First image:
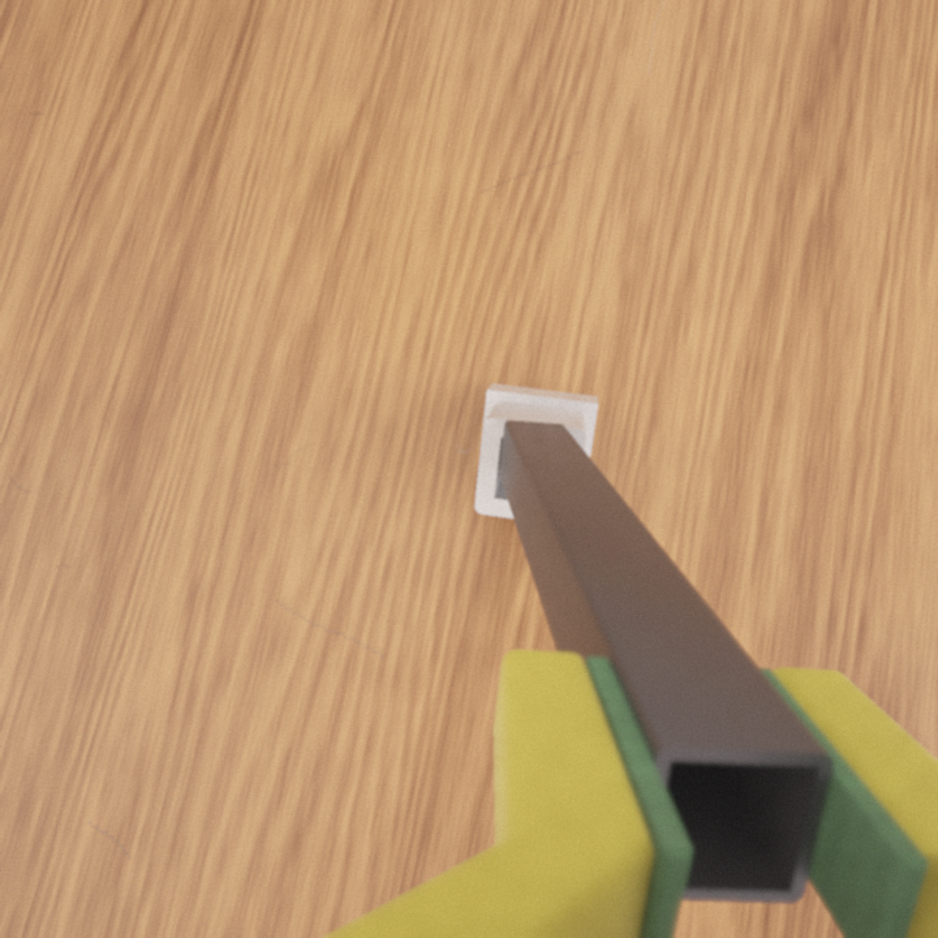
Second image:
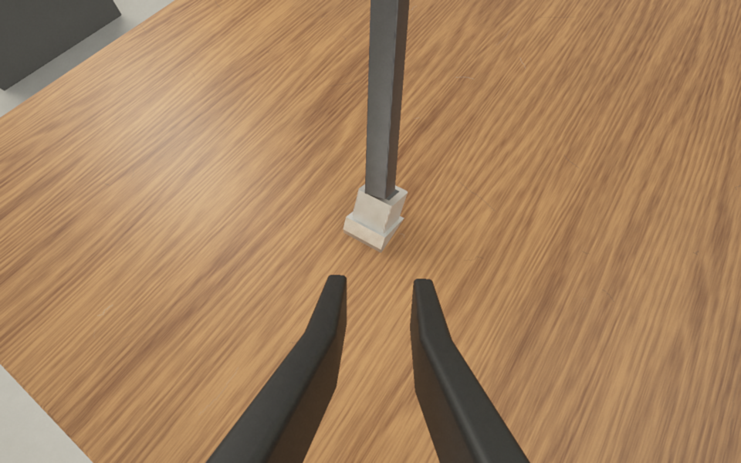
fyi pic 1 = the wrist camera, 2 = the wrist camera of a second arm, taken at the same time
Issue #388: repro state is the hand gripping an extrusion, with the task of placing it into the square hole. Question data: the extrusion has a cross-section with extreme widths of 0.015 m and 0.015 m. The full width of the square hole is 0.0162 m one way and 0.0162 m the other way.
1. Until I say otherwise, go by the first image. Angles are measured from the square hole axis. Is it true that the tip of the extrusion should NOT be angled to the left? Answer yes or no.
yes

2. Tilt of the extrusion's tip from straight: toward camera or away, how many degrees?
Away, 4°

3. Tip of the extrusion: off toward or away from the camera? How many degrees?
Away, 4°

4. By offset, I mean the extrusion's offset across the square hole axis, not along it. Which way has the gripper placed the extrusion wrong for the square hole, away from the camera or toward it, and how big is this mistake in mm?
Toward the camera, 5.9 mm.
